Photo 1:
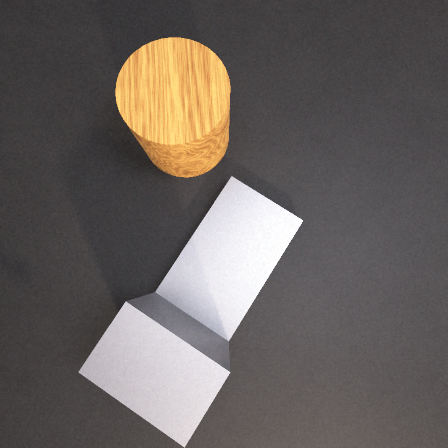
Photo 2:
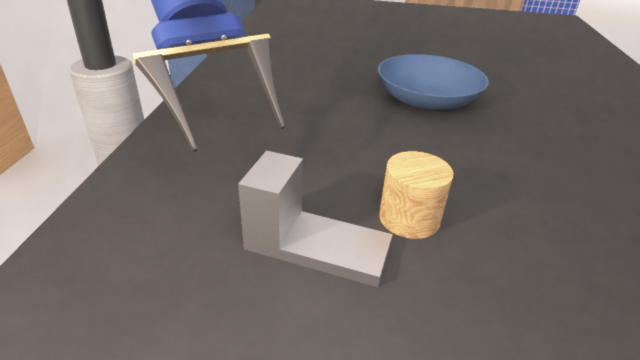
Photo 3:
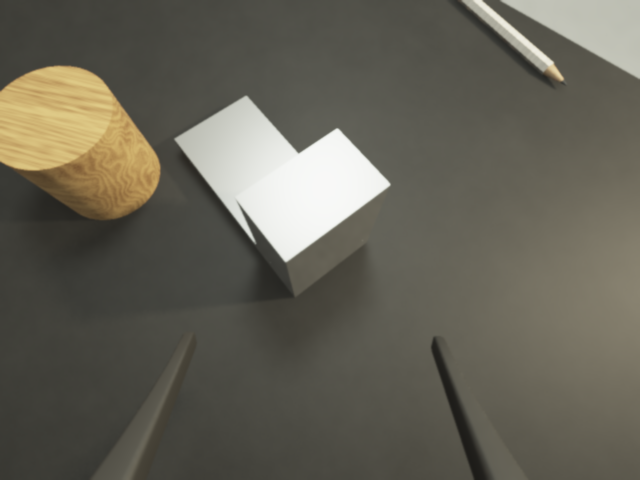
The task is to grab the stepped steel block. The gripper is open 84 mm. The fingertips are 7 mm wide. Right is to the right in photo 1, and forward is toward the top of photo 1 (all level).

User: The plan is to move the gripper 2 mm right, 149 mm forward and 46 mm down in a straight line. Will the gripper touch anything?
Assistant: No
